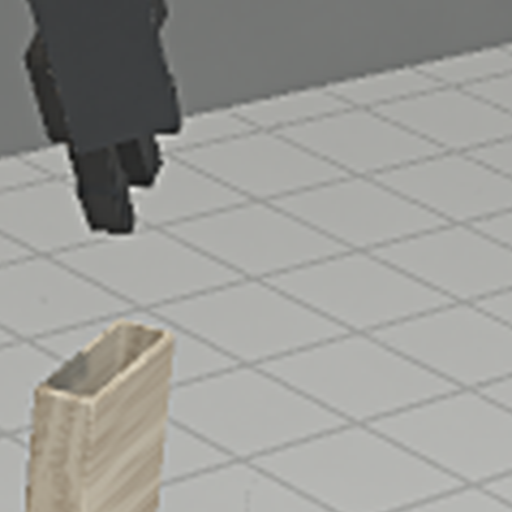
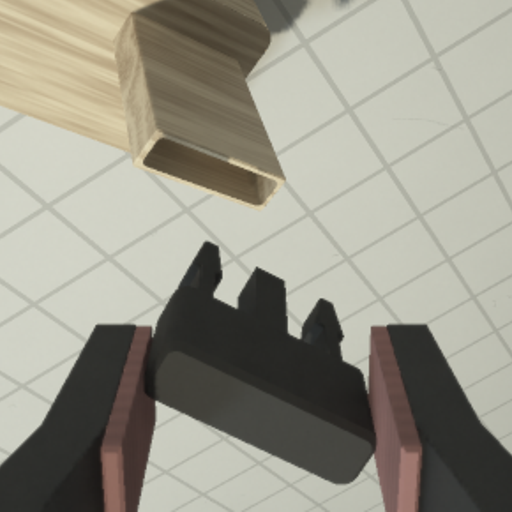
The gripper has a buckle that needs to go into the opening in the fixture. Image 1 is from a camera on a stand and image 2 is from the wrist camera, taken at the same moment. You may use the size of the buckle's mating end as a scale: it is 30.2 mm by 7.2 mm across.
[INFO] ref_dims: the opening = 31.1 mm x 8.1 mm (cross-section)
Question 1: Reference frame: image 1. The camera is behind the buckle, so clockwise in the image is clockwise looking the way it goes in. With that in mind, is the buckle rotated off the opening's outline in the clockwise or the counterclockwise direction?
It's rotated off in the counterclockwise direction.

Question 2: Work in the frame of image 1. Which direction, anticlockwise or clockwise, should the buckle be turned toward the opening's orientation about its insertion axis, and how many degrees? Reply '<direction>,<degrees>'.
clockwise,4

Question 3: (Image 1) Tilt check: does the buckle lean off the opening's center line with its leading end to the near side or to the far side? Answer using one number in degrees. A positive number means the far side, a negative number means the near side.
18

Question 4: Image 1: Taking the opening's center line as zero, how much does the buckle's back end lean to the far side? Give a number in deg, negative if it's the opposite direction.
-18

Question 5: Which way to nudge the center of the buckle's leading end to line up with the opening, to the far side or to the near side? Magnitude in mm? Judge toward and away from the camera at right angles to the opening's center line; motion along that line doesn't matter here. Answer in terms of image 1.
Near side, 3.9 mm

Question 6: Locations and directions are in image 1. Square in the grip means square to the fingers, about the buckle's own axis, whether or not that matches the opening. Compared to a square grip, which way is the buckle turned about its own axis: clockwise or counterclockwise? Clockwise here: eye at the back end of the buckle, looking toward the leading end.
Clockwise
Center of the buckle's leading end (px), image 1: (137, 176)
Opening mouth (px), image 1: (106, 359)
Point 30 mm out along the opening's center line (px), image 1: (122, 185)
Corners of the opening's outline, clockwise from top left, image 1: (44, 386), (122, 321), (166, 333), (90, 399)
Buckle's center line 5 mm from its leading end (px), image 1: (130, 152)
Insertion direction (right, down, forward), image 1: [-0.13, 0.87, 0.47]
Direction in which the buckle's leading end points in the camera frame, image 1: [0.16, 0.67, 0.72]
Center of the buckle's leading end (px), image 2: (261, 287)
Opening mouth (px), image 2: (212, 173)
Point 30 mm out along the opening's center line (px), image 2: (243, 279)
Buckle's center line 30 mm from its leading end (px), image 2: (261, 389)
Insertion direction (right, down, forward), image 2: [-0.24, -0.56, 0.79]
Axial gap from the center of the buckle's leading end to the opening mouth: 30.1 mm
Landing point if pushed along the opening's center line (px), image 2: (228, 182)
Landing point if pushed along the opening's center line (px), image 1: (121, 351)
